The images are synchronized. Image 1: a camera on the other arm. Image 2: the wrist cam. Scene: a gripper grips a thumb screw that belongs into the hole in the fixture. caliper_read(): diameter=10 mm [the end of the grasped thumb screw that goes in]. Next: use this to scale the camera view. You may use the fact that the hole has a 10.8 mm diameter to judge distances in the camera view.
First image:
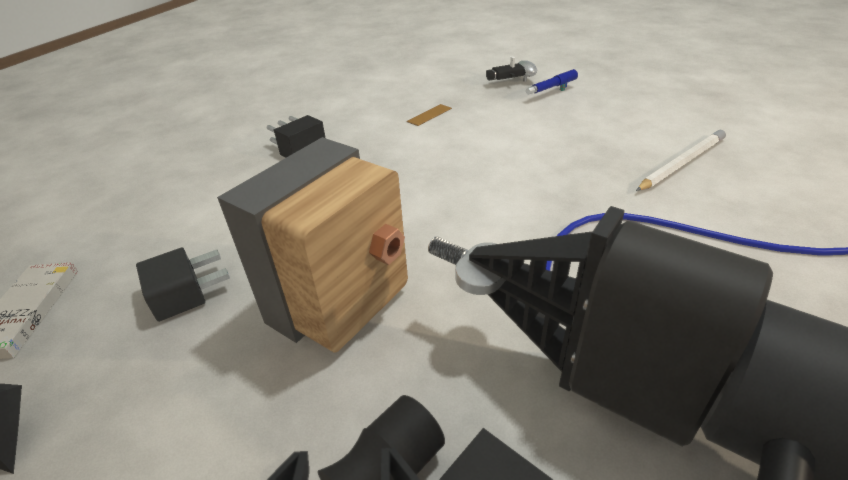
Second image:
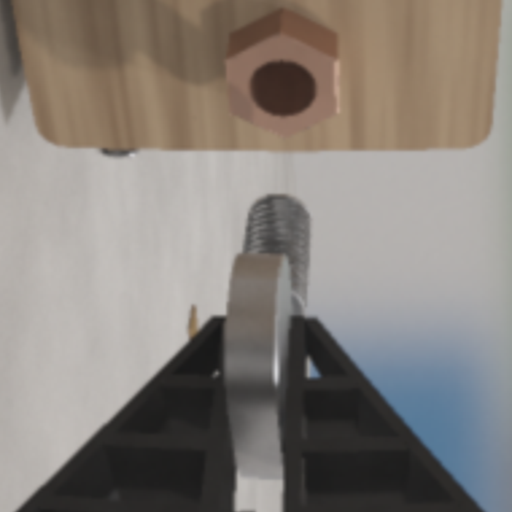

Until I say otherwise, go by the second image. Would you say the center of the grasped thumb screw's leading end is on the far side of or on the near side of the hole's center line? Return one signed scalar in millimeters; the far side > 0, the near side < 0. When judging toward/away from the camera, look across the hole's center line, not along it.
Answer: 12.8

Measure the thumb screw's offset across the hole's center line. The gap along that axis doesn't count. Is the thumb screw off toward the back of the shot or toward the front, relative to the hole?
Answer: Toward the back

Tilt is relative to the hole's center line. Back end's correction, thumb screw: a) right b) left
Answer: a

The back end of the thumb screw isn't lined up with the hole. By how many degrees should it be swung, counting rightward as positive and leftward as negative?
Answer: +2°
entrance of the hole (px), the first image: x=393, y=247
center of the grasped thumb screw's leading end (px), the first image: x=432, y=244
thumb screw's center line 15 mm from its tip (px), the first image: x=457, y=255
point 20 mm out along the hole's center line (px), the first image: x=425, y=261
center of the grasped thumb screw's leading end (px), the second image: x=279, y=216
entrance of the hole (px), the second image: x=282, y=88
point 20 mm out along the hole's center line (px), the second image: x=277, y=168
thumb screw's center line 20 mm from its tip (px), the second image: x=269, y=311
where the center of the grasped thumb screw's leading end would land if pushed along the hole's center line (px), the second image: x=283, y=153
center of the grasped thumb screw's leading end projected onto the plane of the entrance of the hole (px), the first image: x=408, y=234
